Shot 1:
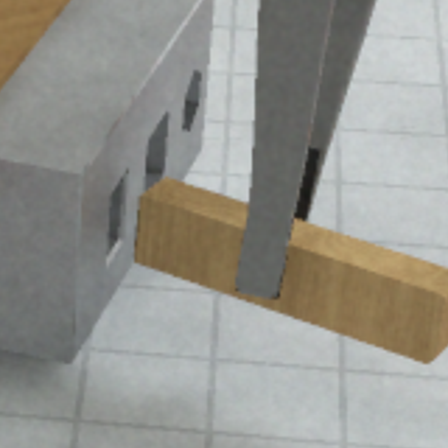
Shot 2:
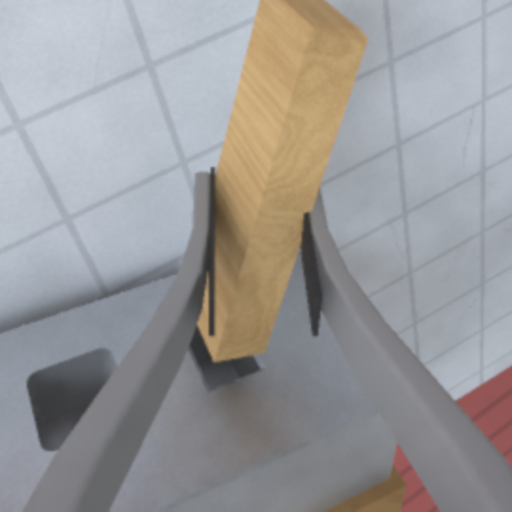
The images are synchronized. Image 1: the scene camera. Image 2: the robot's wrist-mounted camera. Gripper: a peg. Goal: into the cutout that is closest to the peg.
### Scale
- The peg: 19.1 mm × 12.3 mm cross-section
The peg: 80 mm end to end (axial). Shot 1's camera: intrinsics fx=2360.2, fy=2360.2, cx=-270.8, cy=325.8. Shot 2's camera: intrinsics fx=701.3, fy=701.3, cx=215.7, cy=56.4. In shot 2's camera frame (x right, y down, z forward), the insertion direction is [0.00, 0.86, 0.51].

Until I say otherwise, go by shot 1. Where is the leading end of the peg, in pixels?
(146, 218)
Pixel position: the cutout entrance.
(117, 218)
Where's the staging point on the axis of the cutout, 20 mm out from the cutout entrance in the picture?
(195, 233)
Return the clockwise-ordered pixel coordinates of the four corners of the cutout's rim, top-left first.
(127, 172), (122, 239), (107, 263), (111, 196)
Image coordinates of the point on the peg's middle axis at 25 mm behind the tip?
(236, 248)
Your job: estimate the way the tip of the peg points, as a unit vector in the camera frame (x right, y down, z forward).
[-0.78, -0.32, 0.53]
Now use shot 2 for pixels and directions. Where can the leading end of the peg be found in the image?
(222, 327)
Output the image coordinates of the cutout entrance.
(218, 342)
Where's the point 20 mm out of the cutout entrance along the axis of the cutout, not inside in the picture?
(218, 283)
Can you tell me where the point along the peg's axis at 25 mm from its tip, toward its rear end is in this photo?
(247, 242)
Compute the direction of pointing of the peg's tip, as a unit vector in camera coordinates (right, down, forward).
[-0.21, 0.89, 0.42]
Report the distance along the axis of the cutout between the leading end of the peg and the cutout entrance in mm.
7.5 mm
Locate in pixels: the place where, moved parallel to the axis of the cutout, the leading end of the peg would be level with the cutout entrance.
(222, 348)
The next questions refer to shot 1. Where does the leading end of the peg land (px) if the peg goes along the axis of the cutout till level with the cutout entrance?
(117, 212)
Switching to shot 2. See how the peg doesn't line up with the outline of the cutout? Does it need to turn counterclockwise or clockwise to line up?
counterclockwise
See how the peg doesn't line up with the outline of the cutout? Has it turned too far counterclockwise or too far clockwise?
clockwise
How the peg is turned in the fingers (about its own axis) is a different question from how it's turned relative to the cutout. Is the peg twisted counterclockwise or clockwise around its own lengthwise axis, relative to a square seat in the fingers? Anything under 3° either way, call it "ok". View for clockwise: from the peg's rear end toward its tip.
Counterclockwise
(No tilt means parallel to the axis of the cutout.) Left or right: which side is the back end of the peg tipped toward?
Right
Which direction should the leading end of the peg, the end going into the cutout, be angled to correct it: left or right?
right
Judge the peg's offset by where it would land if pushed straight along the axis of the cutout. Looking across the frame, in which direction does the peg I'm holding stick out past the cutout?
To the right.
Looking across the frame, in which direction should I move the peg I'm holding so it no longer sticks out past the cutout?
To the left.
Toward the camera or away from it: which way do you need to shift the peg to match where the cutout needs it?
Away
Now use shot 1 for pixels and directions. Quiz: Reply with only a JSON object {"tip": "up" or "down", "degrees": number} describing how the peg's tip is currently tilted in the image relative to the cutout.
{"tip": "up", "degrees": 7}
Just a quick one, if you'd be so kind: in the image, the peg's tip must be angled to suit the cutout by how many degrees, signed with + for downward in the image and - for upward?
+7°
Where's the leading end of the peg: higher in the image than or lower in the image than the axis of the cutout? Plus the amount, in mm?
1.4 mm higher
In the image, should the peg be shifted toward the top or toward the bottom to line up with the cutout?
Toward the bottom
